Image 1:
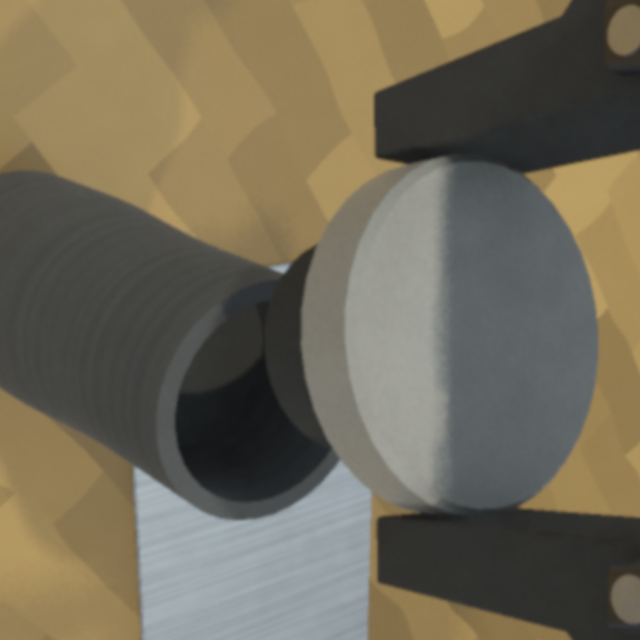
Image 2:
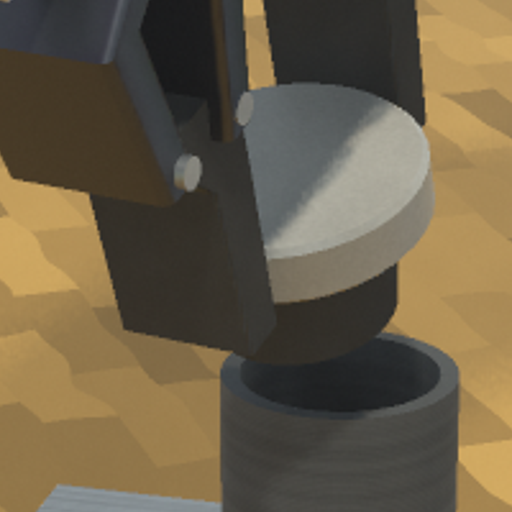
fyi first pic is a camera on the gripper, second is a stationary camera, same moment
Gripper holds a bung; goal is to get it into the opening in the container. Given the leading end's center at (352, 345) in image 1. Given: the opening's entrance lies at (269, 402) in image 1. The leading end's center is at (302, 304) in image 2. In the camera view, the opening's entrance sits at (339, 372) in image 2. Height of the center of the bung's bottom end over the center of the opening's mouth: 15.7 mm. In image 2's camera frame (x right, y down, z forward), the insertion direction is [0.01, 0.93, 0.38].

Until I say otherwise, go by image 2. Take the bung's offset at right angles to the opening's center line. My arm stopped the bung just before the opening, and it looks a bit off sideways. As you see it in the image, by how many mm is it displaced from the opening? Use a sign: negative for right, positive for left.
+5.7 mm
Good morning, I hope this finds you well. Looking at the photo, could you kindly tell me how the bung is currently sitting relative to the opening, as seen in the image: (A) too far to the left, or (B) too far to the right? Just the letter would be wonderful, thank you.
A
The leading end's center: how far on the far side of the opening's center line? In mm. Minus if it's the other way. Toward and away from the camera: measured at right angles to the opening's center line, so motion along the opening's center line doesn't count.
-11.7
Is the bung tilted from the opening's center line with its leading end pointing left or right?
Right
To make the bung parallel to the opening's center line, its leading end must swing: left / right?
Left
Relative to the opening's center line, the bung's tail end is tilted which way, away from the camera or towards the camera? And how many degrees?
Towards, 16 degrees
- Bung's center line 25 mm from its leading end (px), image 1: (487, 336)
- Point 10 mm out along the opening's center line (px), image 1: (309, 424)
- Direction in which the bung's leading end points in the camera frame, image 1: [-0.70, 0.01, 0.72]
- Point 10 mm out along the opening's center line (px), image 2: (340, 311)
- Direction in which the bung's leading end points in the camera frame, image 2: [0.15, 0.78, 0.61]
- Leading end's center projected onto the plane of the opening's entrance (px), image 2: (301, 401)
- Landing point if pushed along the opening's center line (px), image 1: (284, 316)
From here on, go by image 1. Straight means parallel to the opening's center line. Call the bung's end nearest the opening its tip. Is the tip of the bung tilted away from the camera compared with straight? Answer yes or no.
yes
